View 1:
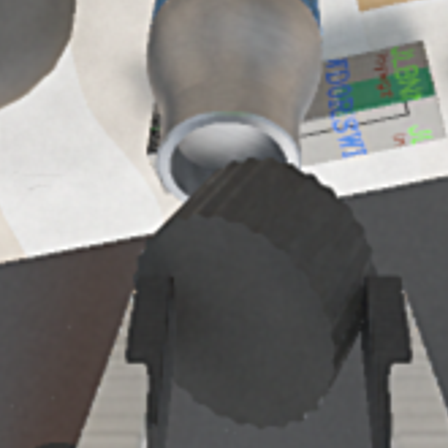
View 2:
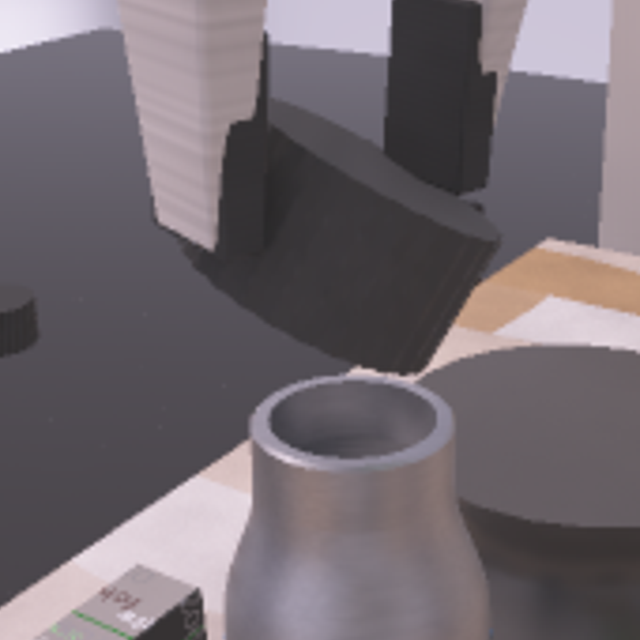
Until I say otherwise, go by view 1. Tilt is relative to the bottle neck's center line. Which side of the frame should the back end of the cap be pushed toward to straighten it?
Right

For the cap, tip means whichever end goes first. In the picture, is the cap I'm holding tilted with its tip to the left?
No

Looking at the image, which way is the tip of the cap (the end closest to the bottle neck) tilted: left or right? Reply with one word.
right

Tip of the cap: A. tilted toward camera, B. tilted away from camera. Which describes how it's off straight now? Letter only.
B

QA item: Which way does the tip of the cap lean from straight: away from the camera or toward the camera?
The tip leans 16° away from the camera.

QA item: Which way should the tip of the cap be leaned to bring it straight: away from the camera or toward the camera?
The tip should be leaned 16° toward the camera.

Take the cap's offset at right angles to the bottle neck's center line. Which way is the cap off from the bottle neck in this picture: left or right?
right

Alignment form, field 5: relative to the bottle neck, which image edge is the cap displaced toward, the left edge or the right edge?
Right edge

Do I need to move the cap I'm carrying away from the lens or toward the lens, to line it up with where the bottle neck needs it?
I need to move it away from the lens.

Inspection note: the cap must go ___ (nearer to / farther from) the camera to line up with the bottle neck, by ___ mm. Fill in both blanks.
Farther from, 2 mm

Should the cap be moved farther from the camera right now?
Yes
